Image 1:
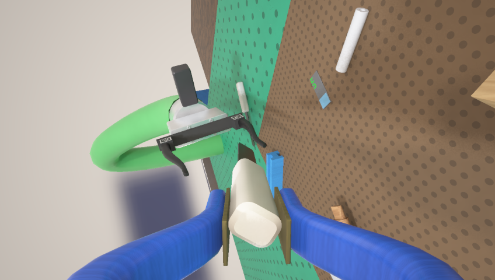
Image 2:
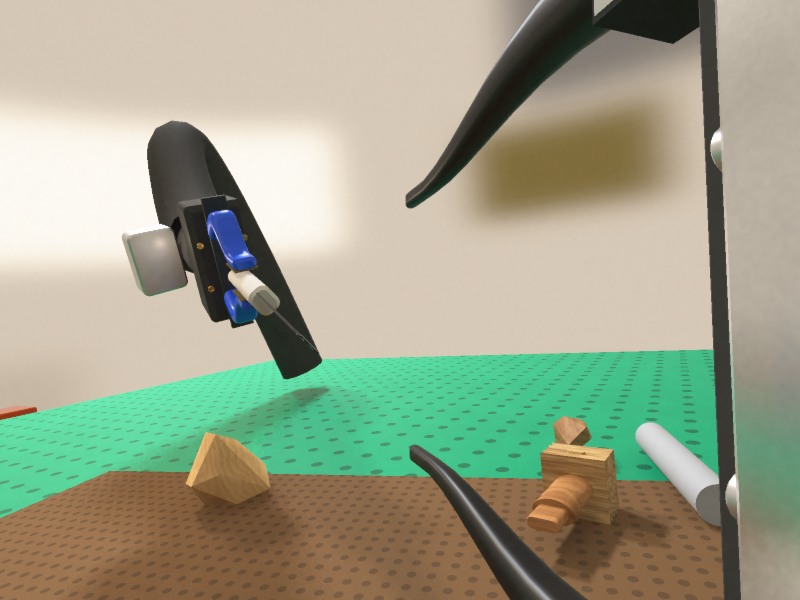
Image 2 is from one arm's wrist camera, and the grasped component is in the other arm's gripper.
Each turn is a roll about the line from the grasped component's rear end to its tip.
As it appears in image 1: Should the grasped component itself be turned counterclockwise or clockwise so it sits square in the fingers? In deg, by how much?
32° counterclockwise
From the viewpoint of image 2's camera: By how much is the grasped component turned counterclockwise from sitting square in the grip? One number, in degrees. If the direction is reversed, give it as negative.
32
